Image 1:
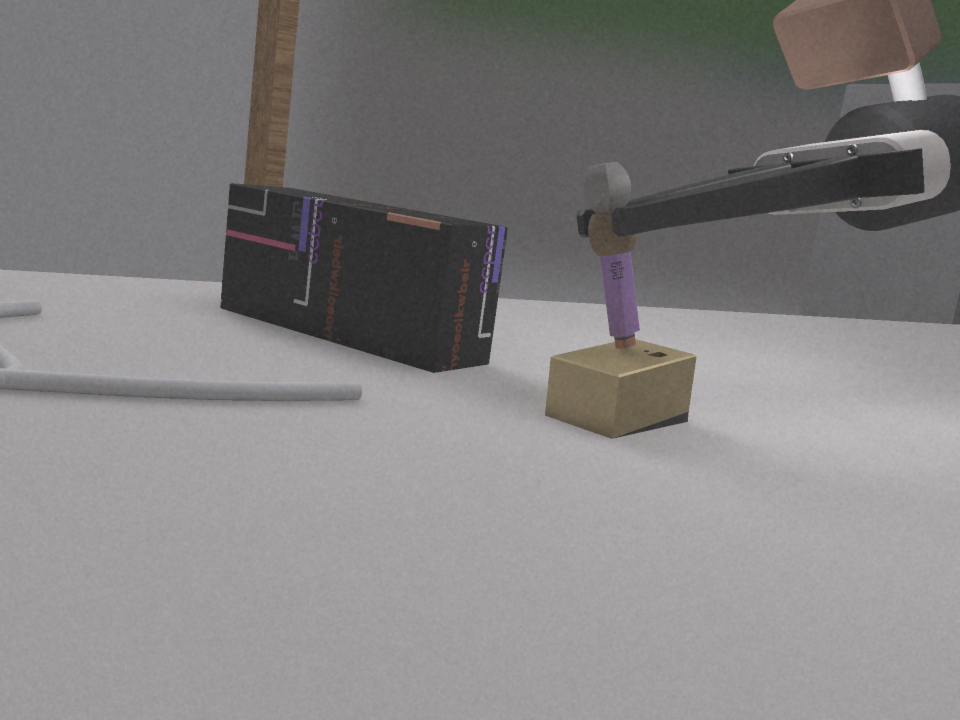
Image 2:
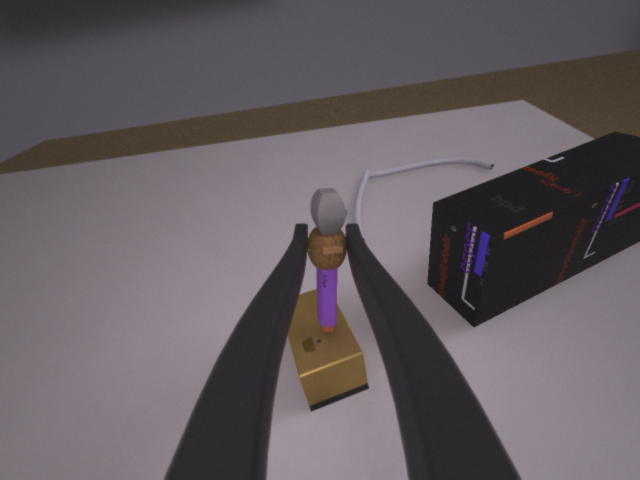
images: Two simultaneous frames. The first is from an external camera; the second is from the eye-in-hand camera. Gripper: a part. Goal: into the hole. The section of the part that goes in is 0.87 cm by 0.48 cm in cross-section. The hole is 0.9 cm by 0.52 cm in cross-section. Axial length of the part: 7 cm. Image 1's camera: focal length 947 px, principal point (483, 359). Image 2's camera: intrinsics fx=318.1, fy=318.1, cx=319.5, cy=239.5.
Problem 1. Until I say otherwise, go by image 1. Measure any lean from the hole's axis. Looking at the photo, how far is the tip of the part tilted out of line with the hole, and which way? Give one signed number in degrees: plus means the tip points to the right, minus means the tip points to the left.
14°
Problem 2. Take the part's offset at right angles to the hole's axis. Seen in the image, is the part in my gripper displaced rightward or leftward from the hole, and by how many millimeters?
Leftward, 12.3 mm
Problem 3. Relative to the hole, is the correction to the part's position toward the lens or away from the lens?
Toward the lens
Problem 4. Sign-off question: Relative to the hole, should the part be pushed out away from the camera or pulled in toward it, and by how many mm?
In toward the camera, 1.1 mm
